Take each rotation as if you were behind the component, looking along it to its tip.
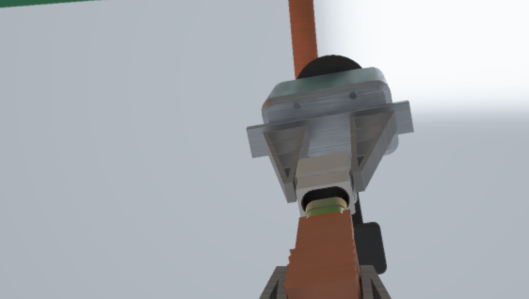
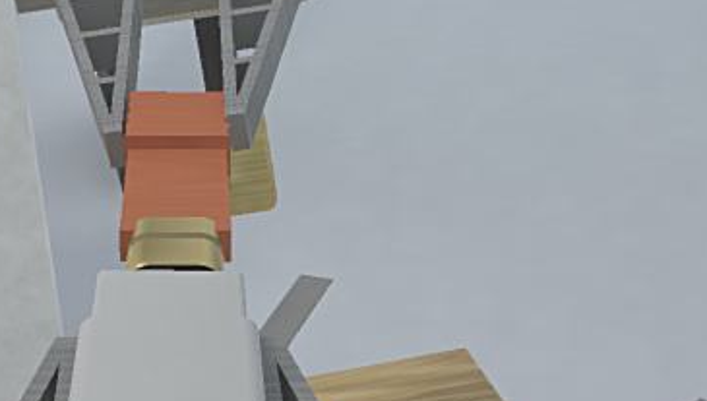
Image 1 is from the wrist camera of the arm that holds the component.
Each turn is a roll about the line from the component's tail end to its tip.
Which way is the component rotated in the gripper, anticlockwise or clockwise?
anticlockwise
